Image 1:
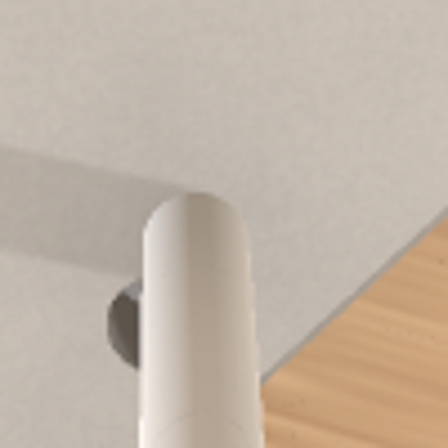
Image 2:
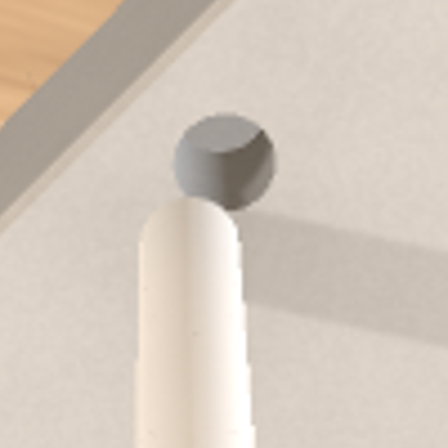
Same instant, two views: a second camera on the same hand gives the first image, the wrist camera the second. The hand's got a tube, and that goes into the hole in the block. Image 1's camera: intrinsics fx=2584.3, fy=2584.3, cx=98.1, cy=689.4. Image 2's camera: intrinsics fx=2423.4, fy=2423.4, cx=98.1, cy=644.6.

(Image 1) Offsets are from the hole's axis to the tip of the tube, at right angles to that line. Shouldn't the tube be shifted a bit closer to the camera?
No
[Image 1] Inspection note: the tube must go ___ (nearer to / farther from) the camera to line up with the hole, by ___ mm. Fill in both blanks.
Farther from, 8 mm
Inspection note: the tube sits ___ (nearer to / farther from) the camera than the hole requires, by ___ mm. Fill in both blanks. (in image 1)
Nearer to, 8 mm
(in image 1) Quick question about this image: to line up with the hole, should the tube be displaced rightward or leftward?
It should be displaced leftward.
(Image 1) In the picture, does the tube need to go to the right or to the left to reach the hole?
It needs to go to the left.
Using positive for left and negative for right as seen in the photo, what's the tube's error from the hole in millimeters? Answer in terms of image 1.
-3 mm
